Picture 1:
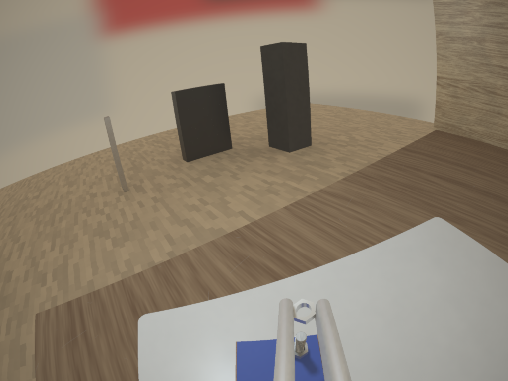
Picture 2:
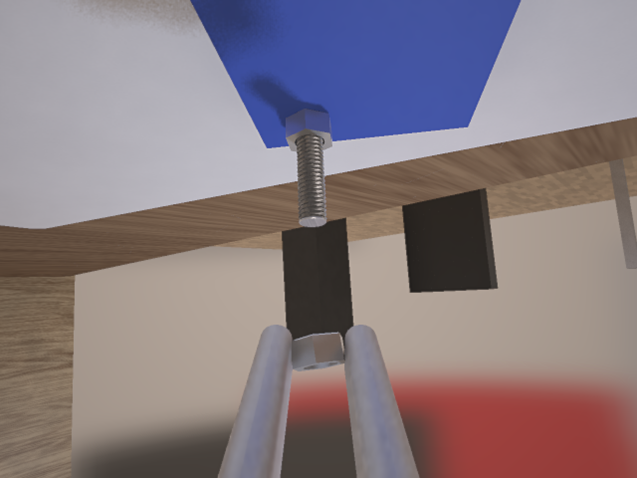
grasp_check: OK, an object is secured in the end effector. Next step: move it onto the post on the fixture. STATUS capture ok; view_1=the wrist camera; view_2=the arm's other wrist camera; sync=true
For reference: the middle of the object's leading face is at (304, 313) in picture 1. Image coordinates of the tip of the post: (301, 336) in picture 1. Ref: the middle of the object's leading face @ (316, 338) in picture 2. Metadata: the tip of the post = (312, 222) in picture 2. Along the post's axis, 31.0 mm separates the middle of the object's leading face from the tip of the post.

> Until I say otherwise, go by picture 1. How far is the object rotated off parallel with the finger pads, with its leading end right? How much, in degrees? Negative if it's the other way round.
9
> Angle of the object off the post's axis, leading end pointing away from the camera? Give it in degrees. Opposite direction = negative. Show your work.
Leading end at (304, 313)
10 mm back along its center line: (303, 307)
If it were straight, that would be at (305, 305)
The difference has a component of 2.2 px towards the camera
At about 1.52 px/mm, that's 2.2 / 1.52 = 1.4 mm
Its tail end leans asin(1.4 / 10) = 8° that way, so its leading end points away from the camera
Final answer: 8
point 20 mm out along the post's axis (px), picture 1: (302, 324)
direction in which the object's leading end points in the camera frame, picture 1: [0.22, 0.72, 0.66]
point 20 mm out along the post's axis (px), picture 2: (315, 295)
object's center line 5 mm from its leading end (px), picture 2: (319, 358)
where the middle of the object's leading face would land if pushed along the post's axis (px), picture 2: (312, 225)
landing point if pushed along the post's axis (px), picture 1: (301, 333)
